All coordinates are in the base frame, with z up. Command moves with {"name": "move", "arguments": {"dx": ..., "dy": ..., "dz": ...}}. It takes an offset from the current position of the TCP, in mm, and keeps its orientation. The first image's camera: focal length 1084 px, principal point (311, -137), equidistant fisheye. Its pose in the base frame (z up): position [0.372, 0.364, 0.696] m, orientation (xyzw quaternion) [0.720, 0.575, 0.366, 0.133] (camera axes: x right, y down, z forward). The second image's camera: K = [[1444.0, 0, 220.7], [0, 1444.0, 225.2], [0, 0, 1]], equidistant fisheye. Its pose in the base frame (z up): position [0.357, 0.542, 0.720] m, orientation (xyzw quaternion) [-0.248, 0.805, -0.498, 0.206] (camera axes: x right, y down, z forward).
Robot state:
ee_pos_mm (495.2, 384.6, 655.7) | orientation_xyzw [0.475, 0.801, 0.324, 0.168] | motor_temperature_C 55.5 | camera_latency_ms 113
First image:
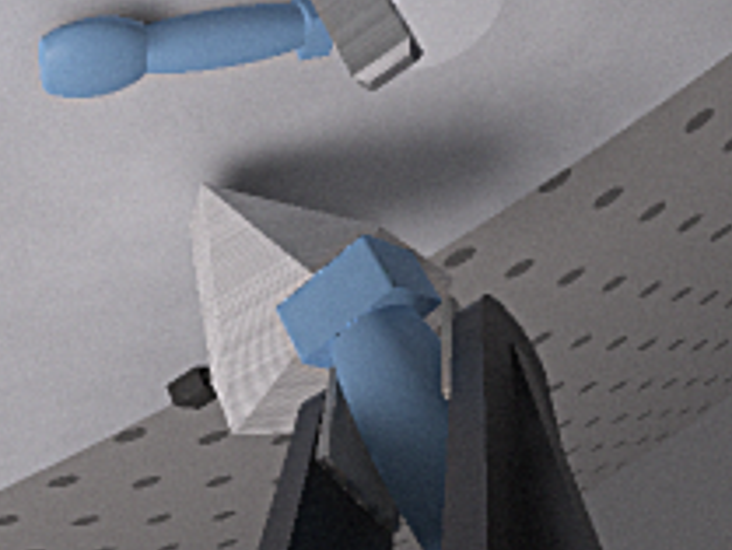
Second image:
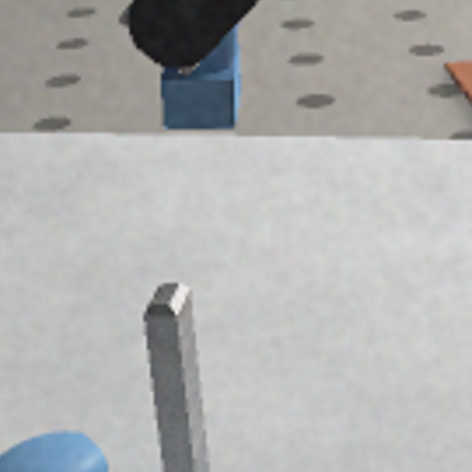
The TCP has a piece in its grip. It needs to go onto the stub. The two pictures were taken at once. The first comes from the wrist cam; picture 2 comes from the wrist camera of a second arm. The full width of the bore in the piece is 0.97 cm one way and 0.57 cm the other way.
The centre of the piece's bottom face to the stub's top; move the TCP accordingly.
{"name": "move", "arguments": {"dx": -3.5, "dy": 17.2, "dz": -23.5}}

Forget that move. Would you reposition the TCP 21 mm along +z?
{"name": "move", "arguments": {"dx": 0.0, "dy": 0.0, "dz": 21.0}}
